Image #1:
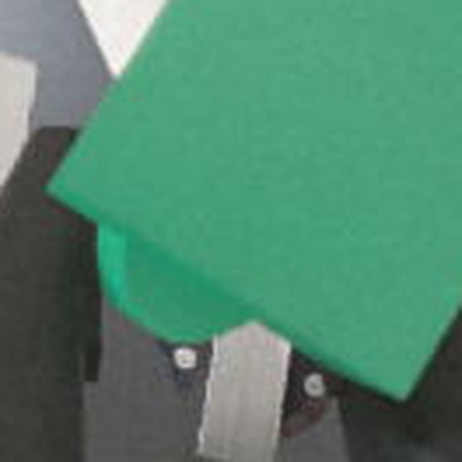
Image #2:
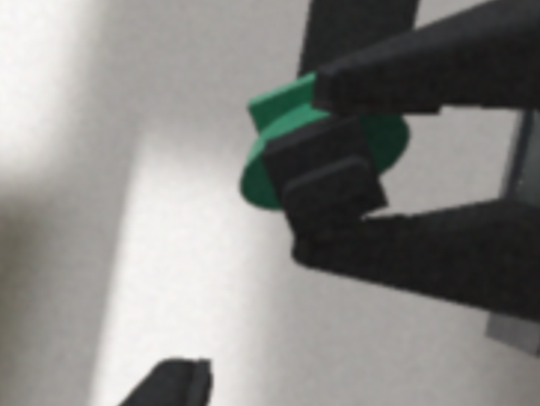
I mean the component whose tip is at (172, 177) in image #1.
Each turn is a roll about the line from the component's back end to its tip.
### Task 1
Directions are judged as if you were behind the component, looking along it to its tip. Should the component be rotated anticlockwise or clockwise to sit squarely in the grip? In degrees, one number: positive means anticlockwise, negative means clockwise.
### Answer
29.4
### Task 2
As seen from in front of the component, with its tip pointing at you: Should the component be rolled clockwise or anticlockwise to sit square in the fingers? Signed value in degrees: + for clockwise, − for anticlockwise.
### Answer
29.4
